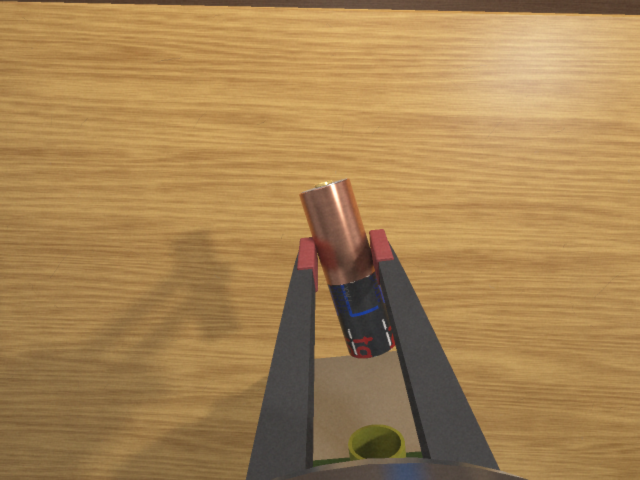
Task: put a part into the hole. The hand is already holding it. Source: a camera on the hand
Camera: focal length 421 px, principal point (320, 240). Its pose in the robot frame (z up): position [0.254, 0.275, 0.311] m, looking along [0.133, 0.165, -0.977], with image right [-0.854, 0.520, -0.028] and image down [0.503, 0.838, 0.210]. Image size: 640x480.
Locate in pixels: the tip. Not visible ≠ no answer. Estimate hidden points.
(373, 346)
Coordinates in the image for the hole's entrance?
(376, 442)
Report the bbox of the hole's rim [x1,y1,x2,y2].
[351, 426, 401, 460]
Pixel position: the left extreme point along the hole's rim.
(351, 443)
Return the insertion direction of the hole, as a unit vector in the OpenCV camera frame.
[0.12, 0.97, 0.21]
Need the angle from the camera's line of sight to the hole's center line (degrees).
52°
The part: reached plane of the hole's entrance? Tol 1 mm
no
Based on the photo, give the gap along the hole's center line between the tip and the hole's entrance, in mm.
47.3 mm
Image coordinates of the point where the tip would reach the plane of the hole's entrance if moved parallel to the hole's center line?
(383, 444)
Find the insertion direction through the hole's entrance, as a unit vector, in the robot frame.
[0.41, 0.91, 0.00]
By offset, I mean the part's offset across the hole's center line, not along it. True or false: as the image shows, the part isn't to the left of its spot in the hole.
True
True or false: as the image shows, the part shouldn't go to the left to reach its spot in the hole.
False
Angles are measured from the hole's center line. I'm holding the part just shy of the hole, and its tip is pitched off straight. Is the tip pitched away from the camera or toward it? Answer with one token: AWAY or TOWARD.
TOWARD
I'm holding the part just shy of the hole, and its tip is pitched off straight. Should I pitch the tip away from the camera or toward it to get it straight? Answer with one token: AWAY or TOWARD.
AWAY
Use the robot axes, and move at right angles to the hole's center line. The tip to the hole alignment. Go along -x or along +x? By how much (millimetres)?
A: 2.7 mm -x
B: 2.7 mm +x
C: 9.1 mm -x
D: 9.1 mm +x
B
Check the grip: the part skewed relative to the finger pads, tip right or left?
right
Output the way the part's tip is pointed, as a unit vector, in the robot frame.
[0.24, 0.97, 0.04]
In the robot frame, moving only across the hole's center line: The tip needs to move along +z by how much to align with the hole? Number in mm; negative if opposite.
-1.8
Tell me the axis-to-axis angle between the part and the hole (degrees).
11°
